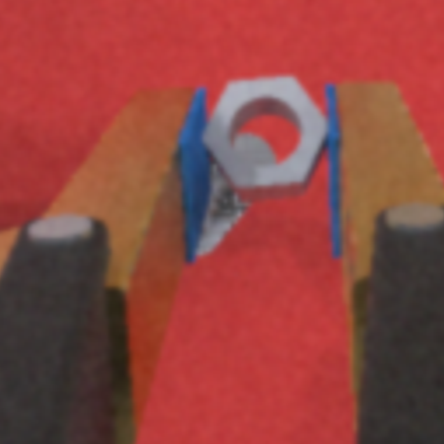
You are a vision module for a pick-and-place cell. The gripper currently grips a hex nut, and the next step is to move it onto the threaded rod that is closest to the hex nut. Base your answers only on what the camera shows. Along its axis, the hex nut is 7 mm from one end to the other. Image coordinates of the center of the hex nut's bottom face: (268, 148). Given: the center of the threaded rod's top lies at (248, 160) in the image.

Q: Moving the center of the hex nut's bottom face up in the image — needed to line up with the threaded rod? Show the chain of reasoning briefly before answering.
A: Bottom at (268, 148), threaded rod at (248, 160)
Gap along the axis ≈ 9.5 mm
Pushed straight on, it lands at (247, 174)
Its miss has a component of 13.6 px down in the image
Scale that way ≈ 7.36 px/mm
Offset = 13.6 / 7.36 = 1.8 mm
Answer: yes

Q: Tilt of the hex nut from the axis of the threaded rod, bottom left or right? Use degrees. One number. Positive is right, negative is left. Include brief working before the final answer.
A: Bottom at (268, 148)
10 mm back along its center line: (264, 122)
If it were straight, that would be at (292, 117)
The difference has a component of 27.2 px left
At about 8.59 px/mm, that's 27.2 / 8.59 = 3.2 mm
Its back end leans asin(3.2 / 10) = 19° that way, so its bottom points right
Answer: 19
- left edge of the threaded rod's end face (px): (219, 157)
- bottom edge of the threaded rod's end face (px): (247, 189)
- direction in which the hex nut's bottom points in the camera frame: [-0.02, 0.37, 0.93]
